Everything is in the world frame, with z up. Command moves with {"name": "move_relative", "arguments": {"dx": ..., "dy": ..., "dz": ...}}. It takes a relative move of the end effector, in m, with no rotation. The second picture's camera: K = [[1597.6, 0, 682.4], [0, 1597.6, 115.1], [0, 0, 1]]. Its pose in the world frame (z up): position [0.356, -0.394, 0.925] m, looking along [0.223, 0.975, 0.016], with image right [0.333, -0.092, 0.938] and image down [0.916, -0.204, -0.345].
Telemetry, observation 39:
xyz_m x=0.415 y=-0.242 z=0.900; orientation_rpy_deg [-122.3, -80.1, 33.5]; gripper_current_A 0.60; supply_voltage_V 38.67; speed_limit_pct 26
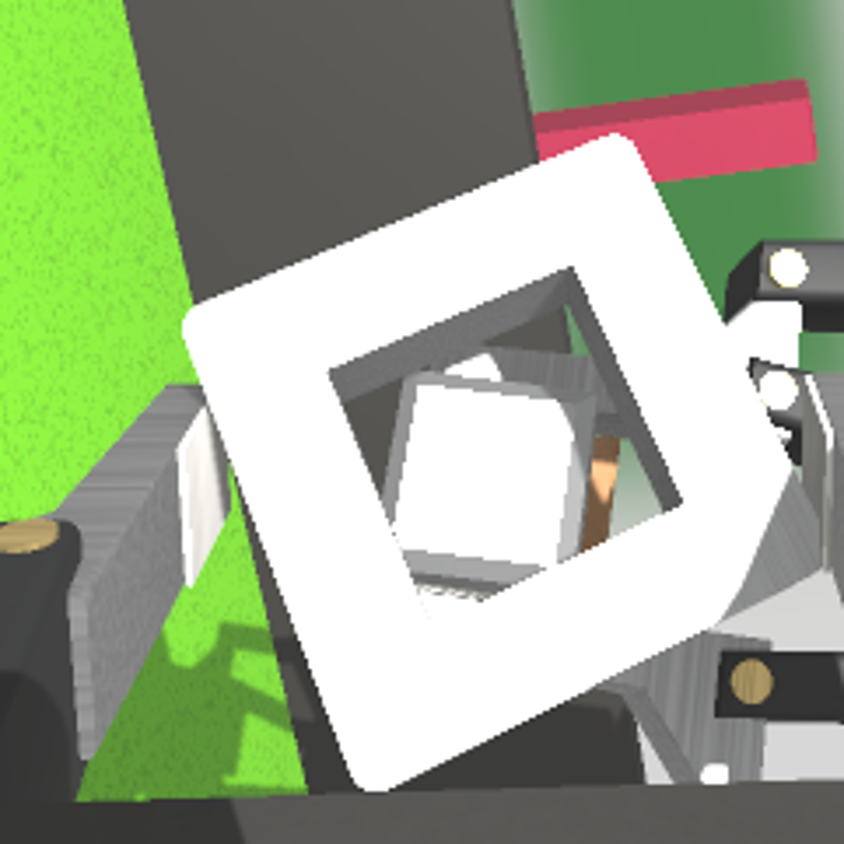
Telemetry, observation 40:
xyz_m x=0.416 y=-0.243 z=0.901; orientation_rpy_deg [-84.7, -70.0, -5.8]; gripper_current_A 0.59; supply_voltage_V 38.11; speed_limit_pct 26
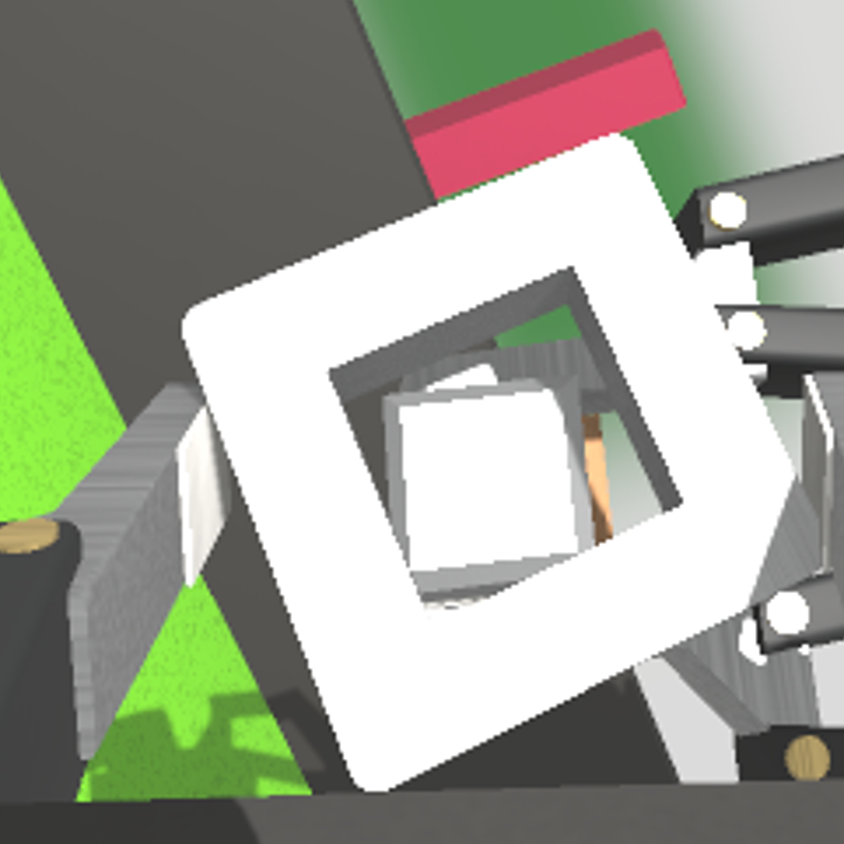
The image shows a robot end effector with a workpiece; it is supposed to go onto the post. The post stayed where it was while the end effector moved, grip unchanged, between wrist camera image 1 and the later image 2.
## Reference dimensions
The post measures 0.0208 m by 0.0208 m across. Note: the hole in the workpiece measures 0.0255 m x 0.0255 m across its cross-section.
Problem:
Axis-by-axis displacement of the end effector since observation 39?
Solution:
x=0.001 y=-0.001 z=0.001

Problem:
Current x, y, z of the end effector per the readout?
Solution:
x=0.416 y=-0.243 z=0.901

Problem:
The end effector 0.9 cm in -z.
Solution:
{"name": "move_relative", "arguments": {"dx": 0.000, "dy": 0.000, "dz": -0.009}}

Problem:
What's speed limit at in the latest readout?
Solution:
26%
